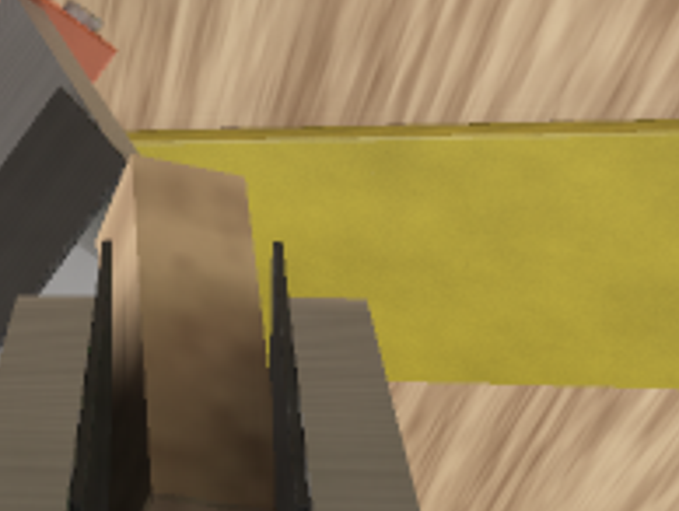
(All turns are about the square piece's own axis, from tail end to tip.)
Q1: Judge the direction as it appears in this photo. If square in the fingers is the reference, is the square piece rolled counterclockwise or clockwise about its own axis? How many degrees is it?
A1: Clockwise, 17.8°
